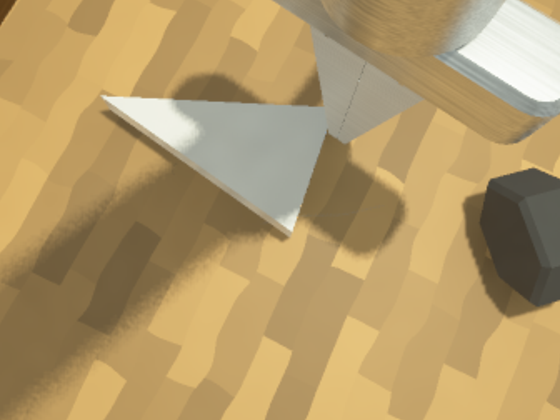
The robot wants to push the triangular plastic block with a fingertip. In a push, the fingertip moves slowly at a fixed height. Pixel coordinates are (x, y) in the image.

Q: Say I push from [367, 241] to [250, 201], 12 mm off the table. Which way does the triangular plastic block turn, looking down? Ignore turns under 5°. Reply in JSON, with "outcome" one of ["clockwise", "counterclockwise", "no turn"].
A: {"outcome": "clockwise"}
